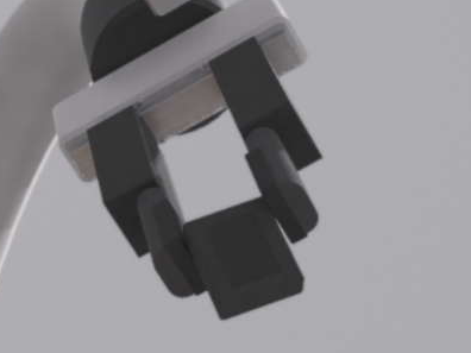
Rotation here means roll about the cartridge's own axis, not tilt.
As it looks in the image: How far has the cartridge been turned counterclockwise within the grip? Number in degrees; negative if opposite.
-18

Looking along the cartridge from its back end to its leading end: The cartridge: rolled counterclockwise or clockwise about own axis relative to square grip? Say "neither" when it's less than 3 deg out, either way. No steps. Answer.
counterclockwise

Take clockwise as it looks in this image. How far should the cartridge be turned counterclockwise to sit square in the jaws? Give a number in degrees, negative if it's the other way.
18

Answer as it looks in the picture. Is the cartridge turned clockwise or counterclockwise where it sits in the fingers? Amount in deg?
clockwise, 18 deg
